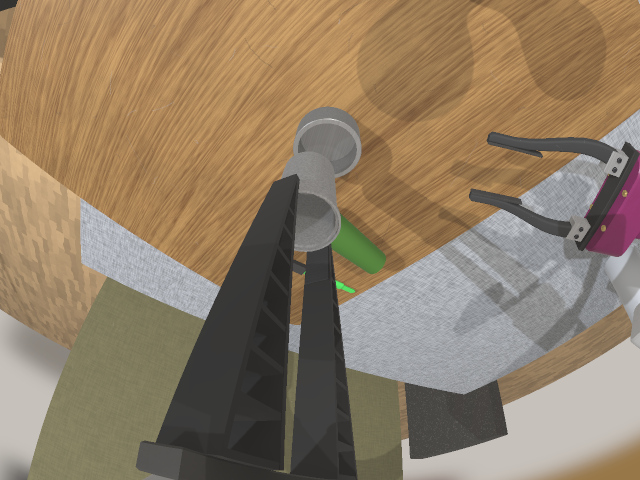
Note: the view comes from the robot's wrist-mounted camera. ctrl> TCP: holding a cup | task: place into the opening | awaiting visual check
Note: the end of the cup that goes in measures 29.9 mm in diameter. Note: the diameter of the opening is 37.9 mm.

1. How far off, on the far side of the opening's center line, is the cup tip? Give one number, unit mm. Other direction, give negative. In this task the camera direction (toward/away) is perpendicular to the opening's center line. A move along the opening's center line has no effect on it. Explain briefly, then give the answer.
Tip at (309, 174), opening at (327, 150)
Gap along the axis ≈ 22.7 mm
Pushed straight in, it lands at (311, 156)
Its miss has a component of 7.2 px away from the camera
Scale that way ≈ 1.35 px/mm
Offset = 7.2 / 1.35 = 5.3 mm
So: 5.3
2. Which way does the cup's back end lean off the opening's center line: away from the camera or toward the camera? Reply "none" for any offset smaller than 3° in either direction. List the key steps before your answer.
If it were straight, the cup would be seen about 32° from end-on
It's seen about 28° from end-on
Its back end leans 32 - 28 = 4° toward the camera, so its tip points away from the camera
So: Toward
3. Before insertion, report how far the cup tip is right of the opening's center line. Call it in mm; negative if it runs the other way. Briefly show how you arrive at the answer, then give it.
Tip at (309, 174), opening at (327, 150)
Gap along the axis ≈ 22.7 mm
Pushed straight in, it lands at (311, 156)
Its miss has a component of 14.9 px left
Scale that way ≈ 1.55 px/mm
Offset = 14.9 / 1.55 = 9.6 mm
So: -9.6
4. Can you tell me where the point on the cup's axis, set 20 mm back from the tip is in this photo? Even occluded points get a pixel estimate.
(306, 191)
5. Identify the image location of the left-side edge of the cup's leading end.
(284, 172)
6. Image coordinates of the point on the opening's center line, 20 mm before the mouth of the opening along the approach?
(326, 165)
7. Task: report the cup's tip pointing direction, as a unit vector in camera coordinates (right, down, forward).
[0.03, -0.64, 0.77]
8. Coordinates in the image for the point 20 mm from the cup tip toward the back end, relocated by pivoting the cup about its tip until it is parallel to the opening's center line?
(306, 193)
